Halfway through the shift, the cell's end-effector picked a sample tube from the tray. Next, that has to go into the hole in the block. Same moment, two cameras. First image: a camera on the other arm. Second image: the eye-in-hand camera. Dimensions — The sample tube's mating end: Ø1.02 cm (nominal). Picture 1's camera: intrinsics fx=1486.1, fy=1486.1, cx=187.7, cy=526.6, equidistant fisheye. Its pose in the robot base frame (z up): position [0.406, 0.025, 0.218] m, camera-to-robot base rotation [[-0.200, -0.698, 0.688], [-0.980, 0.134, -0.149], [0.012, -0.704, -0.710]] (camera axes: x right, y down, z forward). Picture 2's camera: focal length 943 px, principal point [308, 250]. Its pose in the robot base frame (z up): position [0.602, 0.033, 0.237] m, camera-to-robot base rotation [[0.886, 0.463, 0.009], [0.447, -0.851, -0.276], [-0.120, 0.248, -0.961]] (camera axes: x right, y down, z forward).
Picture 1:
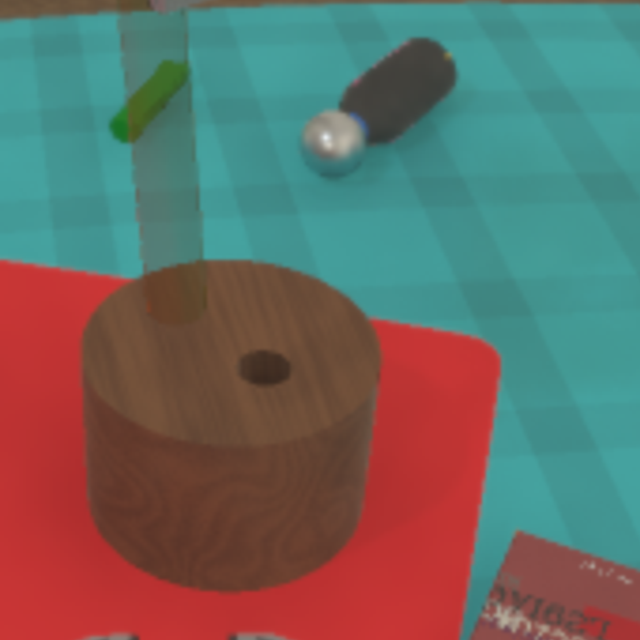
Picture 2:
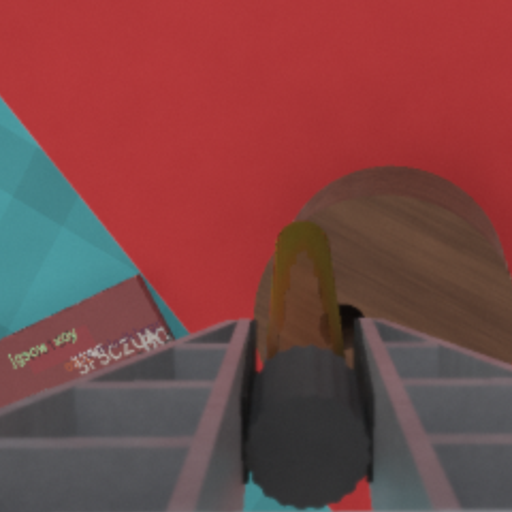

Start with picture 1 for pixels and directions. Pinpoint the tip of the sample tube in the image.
[177, 311]
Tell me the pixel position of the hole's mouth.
[264, 367]
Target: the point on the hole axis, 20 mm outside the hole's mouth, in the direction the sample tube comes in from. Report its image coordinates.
[269, 283]
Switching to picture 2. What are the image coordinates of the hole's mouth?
[343, 326]
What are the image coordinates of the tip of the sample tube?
[302, 245]
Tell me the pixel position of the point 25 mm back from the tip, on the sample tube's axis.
[303, 283]
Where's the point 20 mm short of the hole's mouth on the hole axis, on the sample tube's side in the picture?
[334, 359]
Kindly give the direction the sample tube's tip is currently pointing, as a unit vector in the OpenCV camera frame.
[-0.01, -0.25, 0.97]
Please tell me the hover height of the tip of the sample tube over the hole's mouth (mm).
28.4
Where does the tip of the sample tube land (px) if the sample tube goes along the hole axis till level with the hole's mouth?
[319, 213]
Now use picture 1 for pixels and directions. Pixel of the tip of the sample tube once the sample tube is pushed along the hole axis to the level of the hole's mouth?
[176, 437]
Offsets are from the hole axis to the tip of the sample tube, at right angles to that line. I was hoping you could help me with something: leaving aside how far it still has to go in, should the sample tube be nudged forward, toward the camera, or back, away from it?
back
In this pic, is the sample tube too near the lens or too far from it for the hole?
Too near
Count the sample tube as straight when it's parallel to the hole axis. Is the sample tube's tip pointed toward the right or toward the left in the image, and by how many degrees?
Toward the right, 5°
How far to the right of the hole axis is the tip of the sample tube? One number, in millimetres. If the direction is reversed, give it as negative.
-15.8
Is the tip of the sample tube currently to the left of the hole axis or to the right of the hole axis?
Left
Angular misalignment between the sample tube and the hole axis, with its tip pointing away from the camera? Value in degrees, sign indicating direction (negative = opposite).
-6
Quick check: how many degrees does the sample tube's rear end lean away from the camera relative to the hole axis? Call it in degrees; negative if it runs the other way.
6
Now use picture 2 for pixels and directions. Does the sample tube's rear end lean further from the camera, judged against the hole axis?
No
